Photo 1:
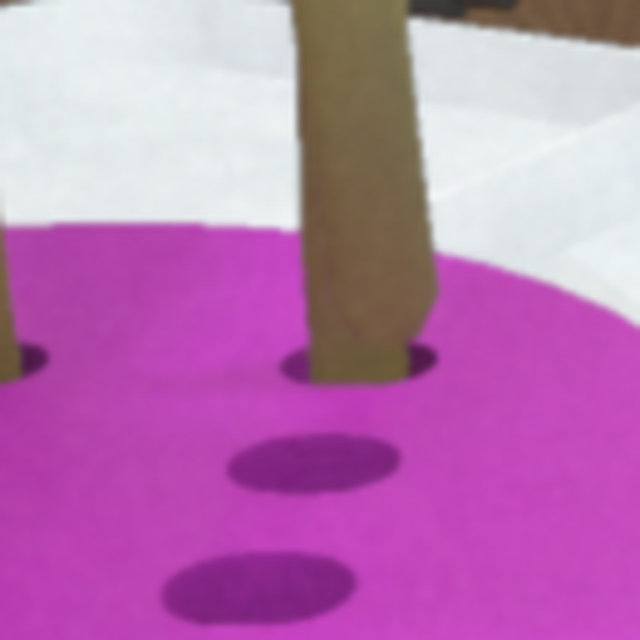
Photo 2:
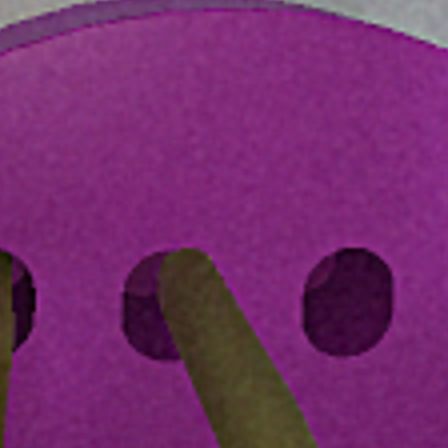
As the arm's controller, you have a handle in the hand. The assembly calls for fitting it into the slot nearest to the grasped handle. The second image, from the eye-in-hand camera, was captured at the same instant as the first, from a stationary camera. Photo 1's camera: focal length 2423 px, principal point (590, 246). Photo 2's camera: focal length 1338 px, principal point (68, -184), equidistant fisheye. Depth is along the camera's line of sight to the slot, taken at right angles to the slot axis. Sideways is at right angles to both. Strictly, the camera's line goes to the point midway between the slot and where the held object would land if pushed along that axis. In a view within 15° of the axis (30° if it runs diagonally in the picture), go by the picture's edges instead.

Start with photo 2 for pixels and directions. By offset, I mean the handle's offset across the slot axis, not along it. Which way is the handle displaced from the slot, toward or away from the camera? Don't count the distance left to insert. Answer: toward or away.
toward
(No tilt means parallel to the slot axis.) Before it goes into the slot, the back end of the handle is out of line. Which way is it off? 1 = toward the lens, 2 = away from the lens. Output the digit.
2
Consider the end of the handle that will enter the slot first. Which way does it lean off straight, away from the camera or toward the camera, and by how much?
Toward the camera, 3°
